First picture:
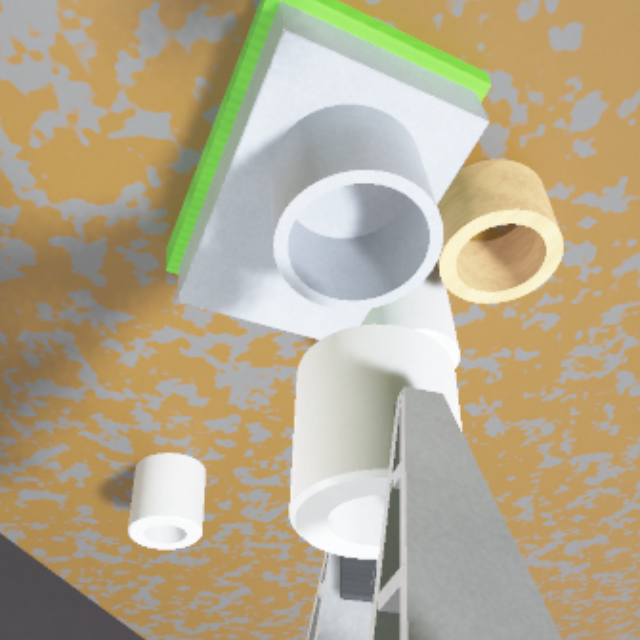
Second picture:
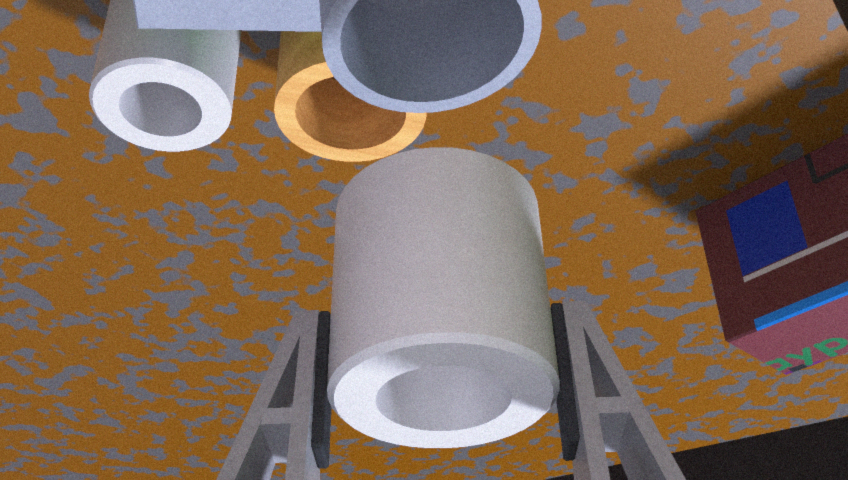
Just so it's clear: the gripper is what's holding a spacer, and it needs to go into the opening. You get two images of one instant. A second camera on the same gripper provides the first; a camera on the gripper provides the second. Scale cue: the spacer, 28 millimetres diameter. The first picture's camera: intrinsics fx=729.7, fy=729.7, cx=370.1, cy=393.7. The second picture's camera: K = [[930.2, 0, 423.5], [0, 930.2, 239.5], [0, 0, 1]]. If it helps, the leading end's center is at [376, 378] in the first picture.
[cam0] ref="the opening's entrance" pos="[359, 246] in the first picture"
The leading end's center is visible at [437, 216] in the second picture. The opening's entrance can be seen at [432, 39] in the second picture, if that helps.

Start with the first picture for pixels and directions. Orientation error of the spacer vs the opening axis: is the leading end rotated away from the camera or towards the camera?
towards
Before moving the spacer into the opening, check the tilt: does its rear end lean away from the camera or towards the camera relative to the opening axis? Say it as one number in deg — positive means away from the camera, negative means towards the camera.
3
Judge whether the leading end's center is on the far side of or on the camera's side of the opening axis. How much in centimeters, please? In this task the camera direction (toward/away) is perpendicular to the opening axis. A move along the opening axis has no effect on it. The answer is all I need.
far side, 0.31 cm
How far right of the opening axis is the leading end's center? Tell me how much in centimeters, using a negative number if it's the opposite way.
-0.15
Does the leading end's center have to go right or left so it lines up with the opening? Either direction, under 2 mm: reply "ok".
ok
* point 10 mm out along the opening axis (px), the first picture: [365, 277]
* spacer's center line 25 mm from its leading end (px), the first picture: [379, 502]
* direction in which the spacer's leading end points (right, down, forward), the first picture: [-0.02, -0.79, 0.61]
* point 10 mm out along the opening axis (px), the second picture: [440, 86]
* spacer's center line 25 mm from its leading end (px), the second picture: [442, 375]
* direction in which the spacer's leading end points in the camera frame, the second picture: [-0.02, -0.79, 0.61]
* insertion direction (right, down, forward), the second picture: [-0.11, -0.83, 0.54]
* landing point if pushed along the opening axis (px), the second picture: [411, 41]
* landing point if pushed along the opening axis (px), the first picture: [354, 259]
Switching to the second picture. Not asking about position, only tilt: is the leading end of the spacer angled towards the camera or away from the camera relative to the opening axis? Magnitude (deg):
away, 5°
